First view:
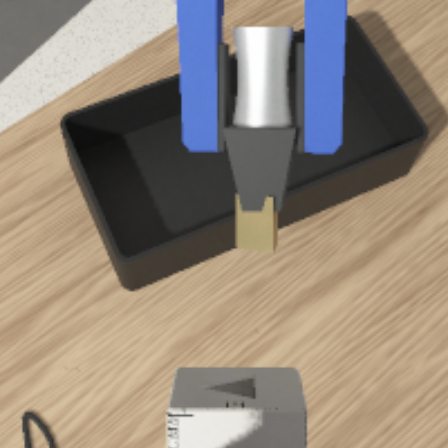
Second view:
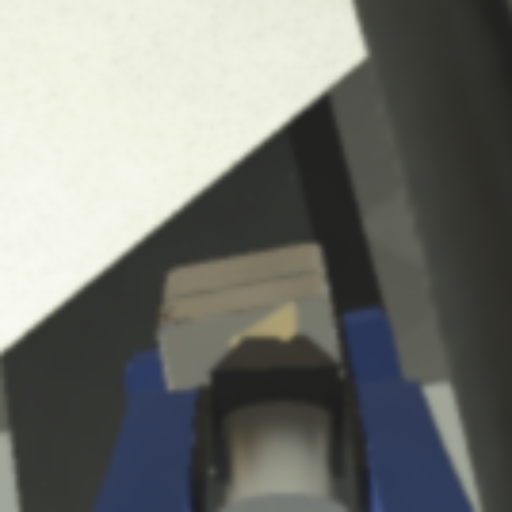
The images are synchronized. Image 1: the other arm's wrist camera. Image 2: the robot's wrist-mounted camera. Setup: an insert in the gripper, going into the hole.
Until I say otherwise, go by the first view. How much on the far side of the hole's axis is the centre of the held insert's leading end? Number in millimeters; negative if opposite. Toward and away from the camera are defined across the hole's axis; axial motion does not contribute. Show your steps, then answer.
The first view: leading end at [262, 249], hole at [237, 386]
The second view: leading end at [274, 336], hole at [256, 387]
Let g be the gap along the axis, d the offset away from the first view's camera, and s the offset to the right in the first view
s ≈ 4.7 mm
In the first view it looks 25.4 mm out along the axis: 0.94 g + 0.34 d - 0.01 s = 25.4
In the second view it looks -5.6 mm out along the axis: 0.39 g - 0.91 d - 0.15 s = -5.6
Solving: g = 21.8 mm, d = 14.7 mm
Answer: 14.7
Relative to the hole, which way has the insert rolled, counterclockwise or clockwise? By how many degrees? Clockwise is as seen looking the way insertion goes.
9° clockwise
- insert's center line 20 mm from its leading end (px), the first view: [262, 145]
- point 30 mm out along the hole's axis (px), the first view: [237, 218]
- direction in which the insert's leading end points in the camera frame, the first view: [0.00, 1.00, 0.05]
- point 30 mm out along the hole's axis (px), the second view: [257, 497]
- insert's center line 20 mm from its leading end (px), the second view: [277, 409]
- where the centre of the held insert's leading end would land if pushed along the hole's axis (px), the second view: [271, 275]
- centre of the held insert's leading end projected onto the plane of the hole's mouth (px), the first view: [262, 359]
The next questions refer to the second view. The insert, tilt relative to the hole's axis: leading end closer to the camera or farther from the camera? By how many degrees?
0°
